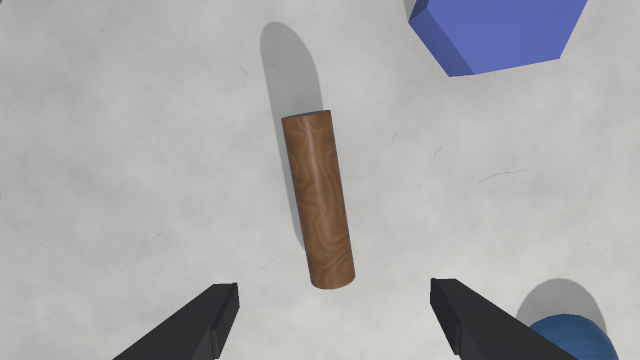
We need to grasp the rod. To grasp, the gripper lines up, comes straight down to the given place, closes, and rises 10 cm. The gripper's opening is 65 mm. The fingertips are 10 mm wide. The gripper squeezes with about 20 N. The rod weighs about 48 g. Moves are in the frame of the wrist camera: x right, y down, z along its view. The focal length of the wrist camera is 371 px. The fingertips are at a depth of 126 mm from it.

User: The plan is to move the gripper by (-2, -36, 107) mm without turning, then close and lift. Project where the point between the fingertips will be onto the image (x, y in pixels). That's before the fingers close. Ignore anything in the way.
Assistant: (324, 183)

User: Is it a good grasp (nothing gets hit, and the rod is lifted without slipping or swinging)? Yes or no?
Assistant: Yes

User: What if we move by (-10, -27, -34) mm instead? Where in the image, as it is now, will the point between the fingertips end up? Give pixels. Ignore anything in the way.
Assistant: (297, 225)

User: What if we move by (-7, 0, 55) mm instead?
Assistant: (316, 258)

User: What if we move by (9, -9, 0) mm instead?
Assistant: (358, 265)

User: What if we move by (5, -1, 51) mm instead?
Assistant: (340, 258)

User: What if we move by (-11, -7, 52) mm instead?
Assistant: (306, 245)

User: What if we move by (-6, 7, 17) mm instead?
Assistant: (317, 296)

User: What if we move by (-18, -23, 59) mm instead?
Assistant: (293, 211)
